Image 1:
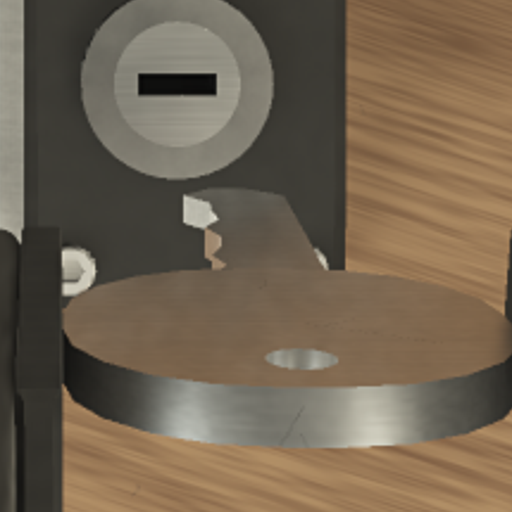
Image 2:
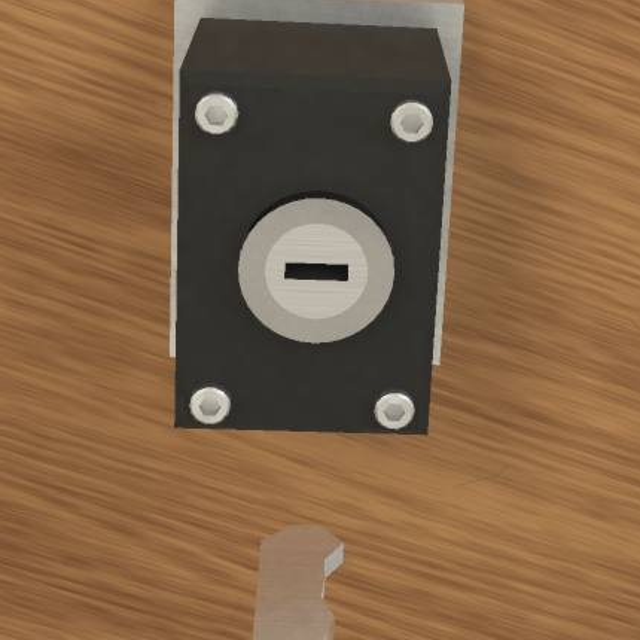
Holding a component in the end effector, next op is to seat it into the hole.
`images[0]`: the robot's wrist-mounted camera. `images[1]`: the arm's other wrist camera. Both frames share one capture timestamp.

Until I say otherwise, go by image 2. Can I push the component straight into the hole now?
Yes. It's lined up and straight, so push it straight in.
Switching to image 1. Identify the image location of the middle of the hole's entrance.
x=177, y=84
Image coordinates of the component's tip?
x=226, y=201
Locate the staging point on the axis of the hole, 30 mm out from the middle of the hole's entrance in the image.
x=194, y=126
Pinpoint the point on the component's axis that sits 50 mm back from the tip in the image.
x=299, y=382
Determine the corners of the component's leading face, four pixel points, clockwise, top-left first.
x=209, y=188, x=242, y=188, x=242, y=215, x=209, y=215
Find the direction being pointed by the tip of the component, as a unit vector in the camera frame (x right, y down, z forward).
[0.01, -0.04, 1.00]
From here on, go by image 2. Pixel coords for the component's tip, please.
x=306, y=534
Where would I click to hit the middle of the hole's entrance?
x=316, y=271
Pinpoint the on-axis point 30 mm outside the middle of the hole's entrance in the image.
x=312, y=365
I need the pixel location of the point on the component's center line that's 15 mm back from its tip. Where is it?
x=303, y=627
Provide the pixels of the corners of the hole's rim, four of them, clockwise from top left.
x=285, y=262, x=348, y=264, x=347, y=281, x=284, y=278
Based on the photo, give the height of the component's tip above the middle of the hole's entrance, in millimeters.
67.6 mm
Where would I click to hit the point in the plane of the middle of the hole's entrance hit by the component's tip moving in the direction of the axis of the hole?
x=316, y=271
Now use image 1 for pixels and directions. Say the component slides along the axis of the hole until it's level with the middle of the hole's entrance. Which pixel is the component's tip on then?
x=177, y=84
